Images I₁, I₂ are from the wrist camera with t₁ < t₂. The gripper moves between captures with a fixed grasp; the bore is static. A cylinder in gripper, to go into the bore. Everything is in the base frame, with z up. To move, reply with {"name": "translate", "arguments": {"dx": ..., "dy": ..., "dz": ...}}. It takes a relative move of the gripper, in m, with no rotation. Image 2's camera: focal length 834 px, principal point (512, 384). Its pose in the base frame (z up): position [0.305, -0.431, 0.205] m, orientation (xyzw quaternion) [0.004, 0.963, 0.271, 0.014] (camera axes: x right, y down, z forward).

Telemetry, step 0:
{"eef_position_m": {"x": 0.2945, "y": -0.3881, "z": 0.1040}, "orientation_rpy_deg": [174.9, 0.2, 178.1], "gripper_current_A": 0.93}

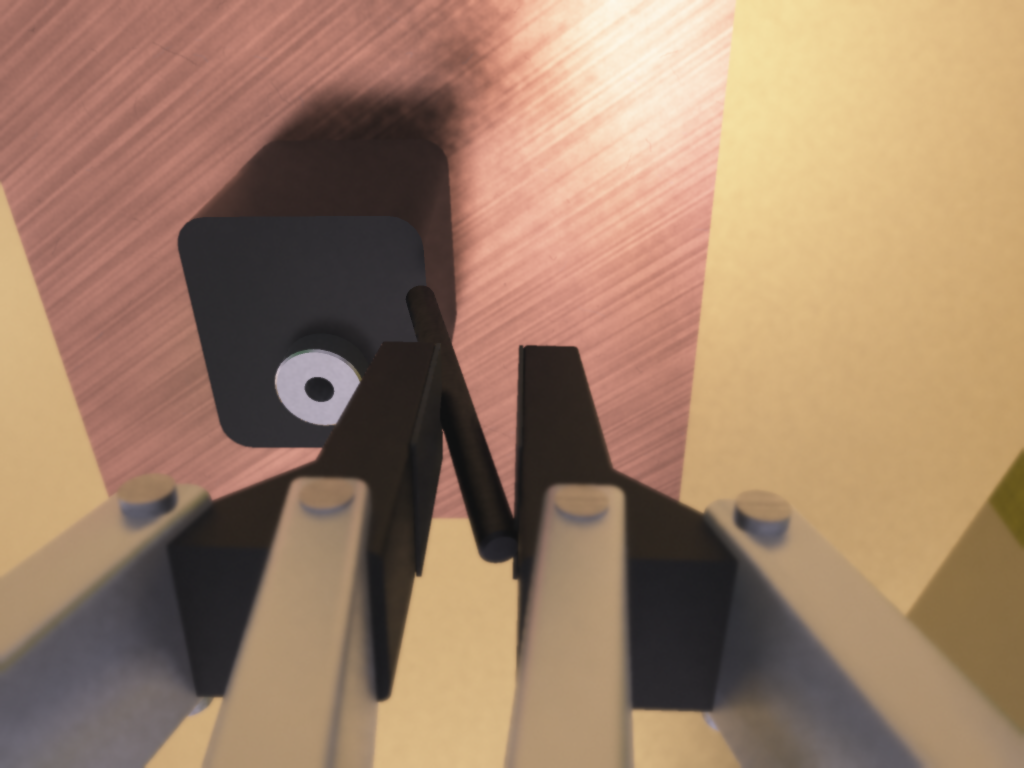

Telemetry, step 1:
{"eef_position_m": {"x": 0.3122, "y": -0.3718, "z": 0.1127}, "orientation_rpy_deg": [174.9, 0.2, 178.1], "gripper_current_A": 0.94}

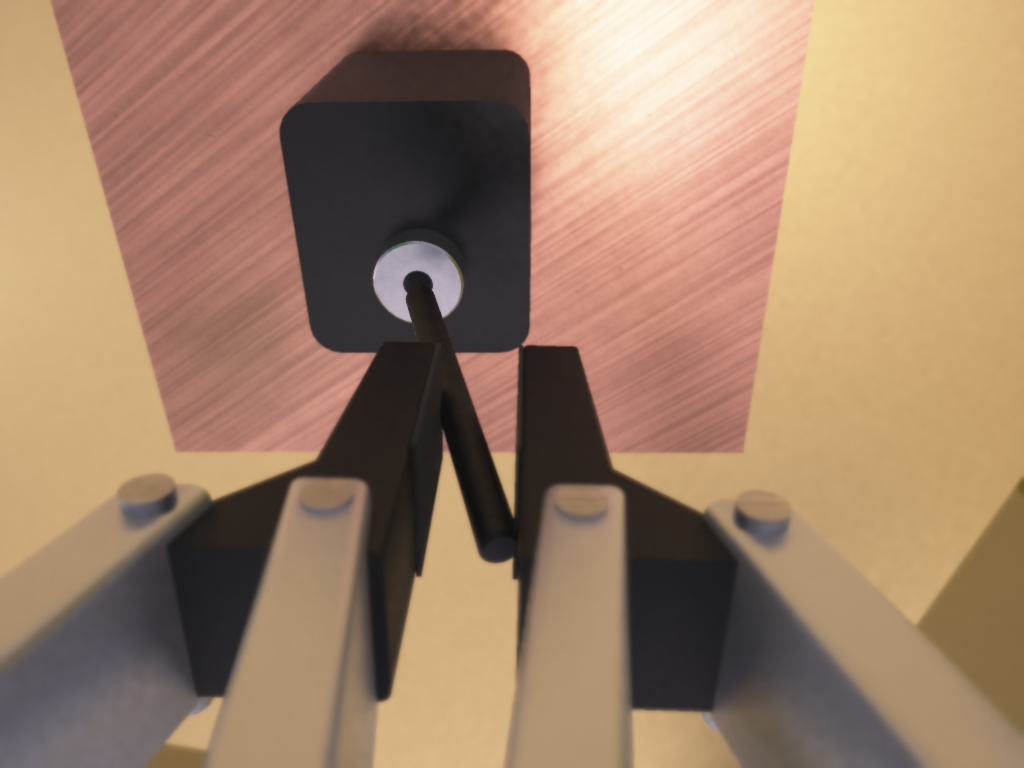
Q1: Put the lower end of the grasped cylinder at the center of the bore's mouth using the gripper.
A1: {"name": "translate", "arguments": {"dx": 0.0020, "dy": 0.0032, "dz": -0.0119}}
